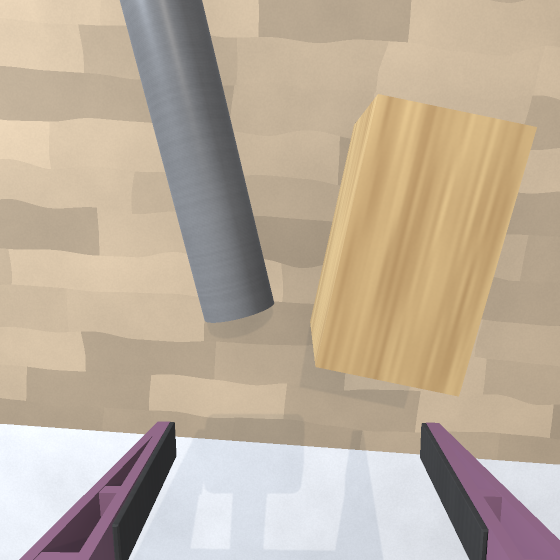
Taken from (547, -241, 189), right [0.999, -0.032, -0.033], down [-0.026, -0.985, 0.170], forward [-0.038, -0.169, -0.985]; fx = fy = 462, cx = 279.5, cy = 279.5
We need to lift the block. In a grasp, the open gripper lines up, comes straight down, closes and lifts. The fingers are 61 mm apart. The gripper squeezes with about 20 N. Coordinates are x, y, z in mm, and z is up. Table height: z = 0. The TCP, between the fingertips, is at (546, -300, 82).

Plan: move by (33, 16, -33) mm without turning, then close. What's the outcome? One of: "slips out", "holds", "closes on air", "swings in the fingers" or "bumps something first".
holds

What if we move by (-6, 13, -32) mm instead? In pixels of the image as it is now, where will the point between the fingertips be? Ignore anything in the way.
(275, 349)
